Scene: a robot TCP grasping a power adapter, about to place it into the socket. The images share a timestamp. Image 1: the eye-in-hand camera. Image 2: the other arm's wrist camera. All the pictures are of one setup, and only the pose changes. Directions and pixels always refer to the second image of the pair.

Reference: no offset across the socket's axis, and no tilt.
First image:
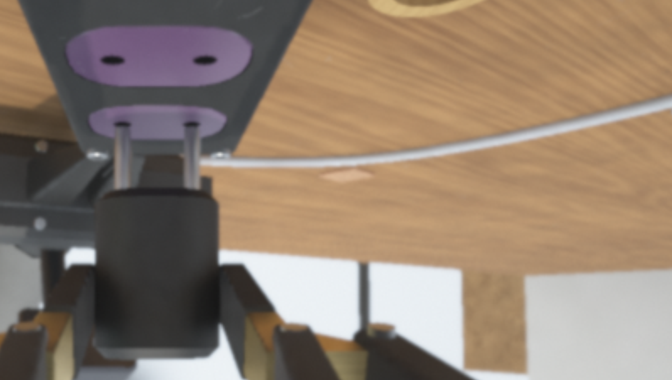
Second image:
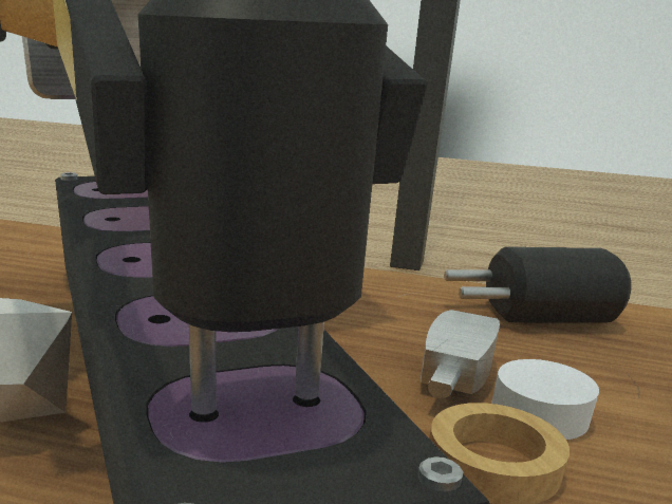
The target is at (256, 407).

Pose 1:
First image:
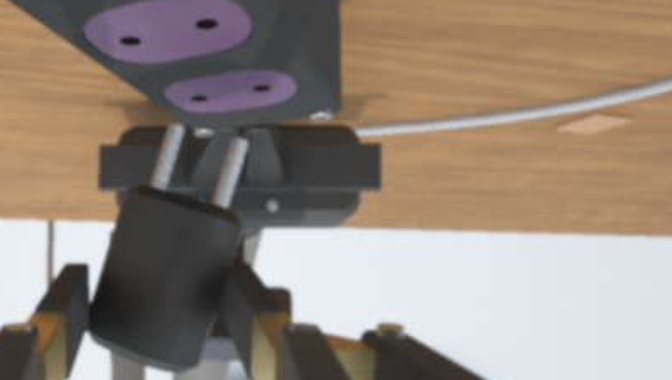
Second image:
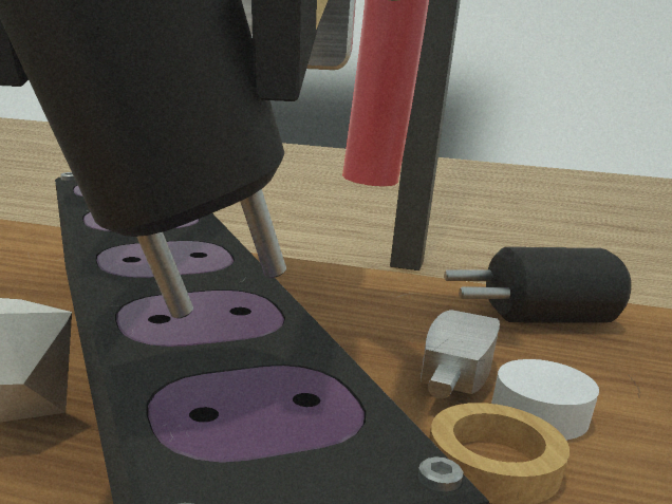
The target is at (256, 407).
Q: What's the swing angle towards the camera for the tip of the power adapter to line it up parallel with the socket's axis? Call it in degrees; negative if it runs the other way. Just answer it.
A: +5

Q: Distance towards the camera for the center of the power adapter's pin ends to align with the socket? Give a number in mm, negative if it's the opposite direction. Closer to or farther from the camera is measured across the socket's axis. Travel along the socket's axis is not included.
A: +15.6

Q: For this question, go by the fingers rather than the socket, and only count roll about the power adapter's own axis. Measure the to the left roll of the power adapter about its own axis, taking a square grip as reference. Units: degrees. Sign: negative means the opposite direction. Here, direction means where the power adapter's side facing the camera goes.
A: -28

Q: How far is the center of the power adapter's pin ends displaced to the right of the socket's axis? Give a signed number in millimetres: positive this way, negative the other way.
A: -5.0

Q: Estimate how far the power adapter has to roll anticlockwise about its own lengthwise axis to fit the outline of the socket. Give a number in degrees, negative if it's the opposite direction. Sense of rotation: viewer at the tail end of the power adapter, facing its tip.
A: 0
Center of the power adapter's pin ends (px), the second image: (230, 293)
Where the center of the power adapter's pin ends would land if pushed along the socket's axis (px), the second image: (230, 366)
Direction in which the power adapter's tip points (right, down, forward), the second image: [0.28, 0.79, 0.54]

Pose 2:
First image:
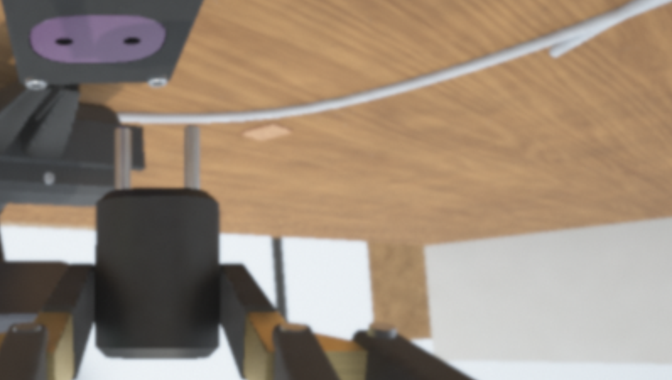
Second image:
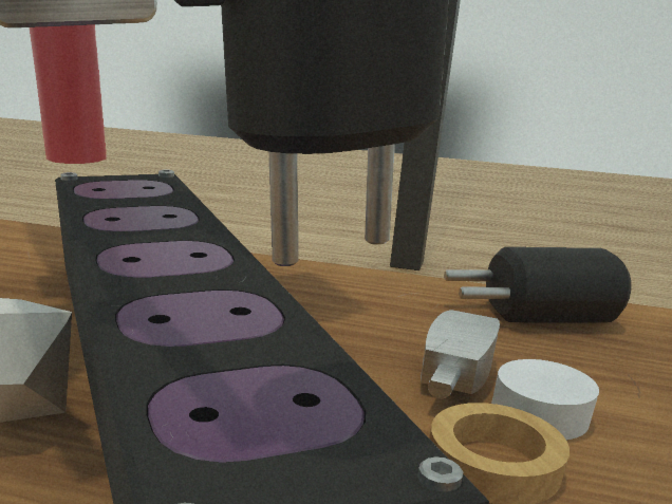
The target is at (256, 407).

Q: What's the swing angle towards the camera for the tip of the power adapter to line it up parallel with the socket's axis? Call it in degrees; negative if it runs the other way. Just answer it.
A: +1

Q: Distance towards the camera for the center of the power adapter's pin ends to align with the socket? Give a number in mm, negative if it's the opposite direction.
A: +9.0

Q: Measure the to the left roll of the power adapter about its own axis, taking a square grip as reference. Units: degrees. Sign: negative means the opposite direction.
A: -5

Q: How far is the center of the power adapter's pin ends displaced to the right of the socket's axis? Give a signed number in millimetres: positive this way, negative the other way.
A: +11.9

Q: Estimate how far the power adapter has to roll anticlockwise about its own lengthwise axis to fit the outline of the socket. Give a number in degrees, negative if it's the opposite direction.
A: -12
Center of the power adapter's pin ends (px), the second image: (332, 251)
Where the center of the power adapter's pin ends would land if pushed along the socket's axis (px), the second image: (322, 386)
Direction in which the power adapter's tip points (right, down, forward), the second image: [0.02, 0.87, 0.49]

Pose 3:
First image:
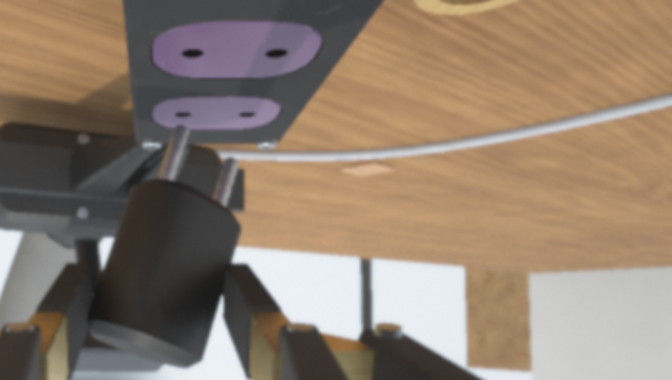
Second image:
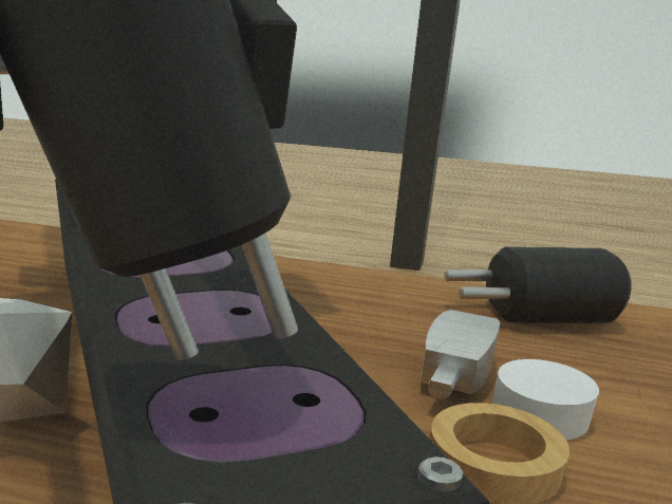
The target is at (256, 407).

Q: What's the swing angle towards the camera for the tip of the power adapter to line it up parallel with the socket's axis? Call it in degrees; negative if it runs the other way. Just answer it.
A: -5

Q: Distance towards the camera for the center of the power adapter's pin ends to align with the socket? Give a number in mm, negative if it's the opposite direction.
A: +3.4

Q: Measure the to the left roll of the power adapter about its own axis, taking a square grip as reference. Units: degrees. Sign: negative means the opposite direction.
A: +33

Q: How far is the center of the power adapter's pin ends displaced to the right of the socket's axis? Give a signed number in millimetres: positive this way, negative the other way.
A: -3.7

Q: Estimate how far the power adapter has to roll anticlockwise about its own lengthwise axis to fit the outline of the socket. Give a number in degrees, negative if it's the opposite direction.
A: +32
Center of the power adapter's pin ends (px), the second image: (236, 346)
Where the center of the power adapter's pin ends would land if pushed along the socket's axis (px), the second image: (235, 397)
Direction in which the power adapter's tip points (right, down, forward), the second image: [0.31, 0.87, 0.39]

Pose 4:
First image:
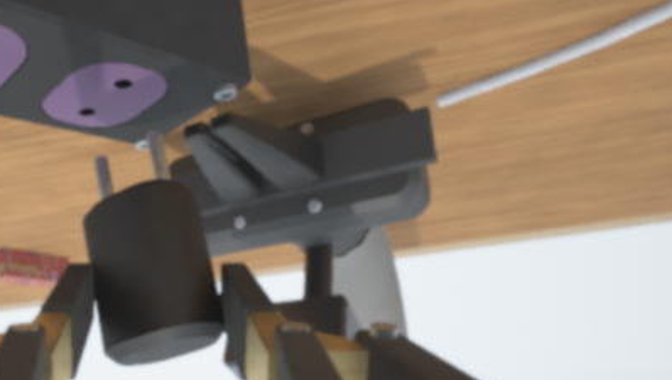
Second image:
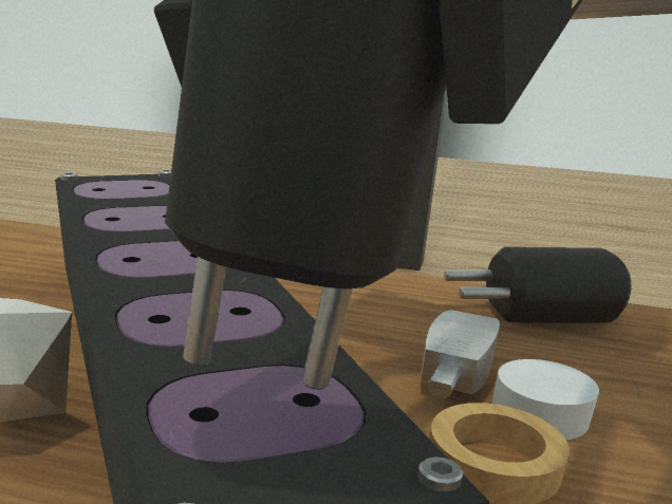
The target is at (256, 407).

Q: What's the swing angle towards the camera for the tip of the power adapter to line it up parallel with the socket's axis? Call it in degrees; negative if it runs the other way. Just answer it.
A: -3

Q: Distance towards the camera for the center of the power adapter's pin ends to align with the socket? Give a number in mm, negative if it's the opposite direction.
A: -9.0

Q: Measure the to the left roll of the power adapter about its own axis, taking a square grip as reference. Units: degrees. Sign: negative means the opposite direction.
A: -32

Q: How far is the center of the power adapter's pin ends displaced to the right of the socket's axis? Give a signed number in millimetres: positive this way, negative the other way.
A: -0.2

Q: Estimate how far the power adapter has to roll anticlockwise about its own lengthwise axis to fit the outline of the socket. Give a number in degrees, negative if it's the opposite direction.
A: +22
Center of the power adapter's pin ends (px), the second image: (255, 373)
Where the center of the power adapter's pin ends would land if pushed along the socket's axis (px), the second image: (254, 434)
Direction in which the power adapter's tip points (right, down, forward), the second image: [-0.20, 0.89, 0.41]
